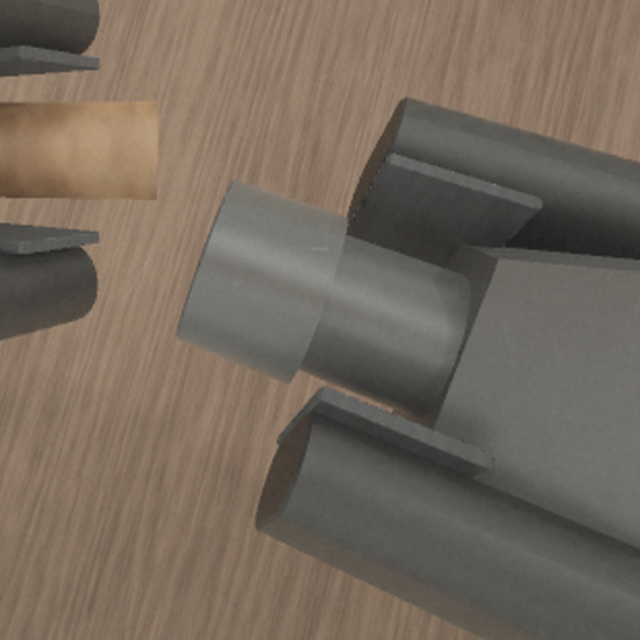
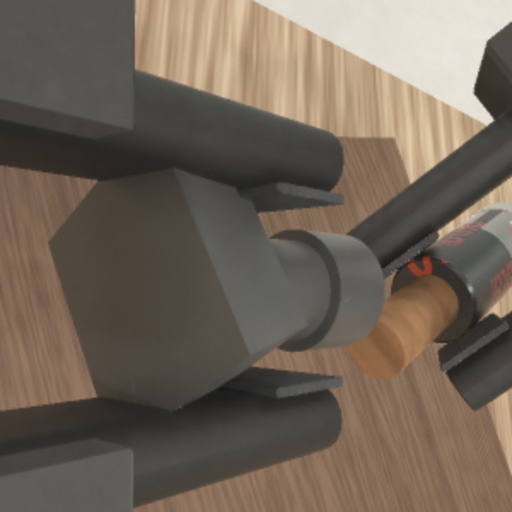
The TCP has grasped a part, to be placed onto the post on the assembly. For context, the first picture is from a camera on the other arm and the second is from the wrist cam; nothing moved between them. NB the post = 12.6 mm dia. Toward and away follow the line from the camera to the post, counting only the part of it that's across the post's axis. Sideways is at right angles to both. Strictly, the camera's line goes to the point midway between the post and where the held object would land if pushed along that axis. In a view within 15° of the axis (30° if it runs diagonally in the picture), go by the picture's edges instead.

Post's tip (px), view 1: [156, 150]
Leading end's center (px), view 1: [204, 258]
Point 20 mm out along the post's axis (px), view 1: [321, 151]
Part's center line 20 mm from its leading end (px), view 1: [380, 324]
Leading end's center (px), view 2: [337, 290]
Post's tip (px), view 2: [374, 349]
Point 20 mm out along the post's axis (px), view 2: [315, 399]
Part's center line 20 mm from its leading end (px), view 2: [261, 290]
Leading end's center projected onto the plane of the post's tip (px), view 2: [353, 280]
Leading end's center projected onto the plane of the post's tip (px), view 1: [156, 257]
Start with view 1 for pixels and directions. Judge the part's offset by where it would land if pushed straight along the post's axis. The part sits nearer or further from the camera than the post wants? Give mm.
Nearer, 5.1 mm.
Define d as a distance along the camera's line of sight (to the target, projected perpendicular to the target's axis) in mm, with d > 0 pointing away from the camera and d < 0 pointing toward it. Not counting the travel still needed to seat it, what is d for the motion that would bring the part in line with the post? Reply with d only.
5.1
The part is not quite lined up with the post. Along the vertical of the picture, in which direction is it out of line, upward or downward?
Downward
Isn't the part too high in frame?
No
